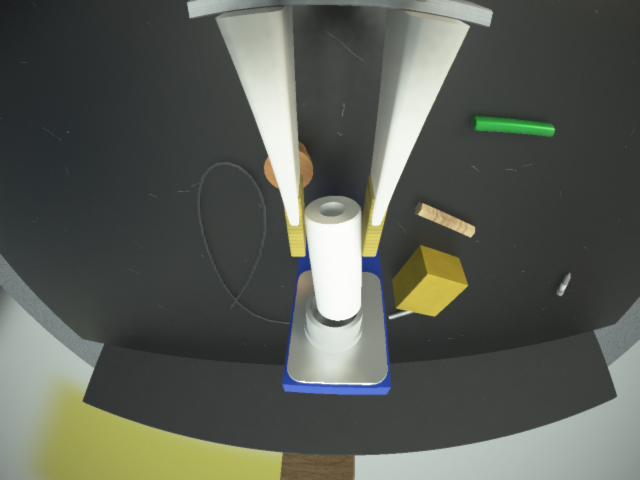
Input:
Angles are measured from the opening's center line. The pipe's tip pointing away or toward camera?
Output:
toward
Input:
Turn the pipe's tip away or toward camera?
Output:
away
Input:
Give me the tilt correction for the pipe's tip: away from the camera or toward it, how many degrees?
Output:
Away from the camera, 5°
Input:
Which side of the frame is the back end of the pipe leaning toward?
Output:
Left
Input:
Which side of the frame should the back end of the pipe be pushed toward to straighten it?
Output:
Right
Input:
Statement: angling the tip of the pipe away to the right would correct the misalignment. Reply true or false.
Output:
false
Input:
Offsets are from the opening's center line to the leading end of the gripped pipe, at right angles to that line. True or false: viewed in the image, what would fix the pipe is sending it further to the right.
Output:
False
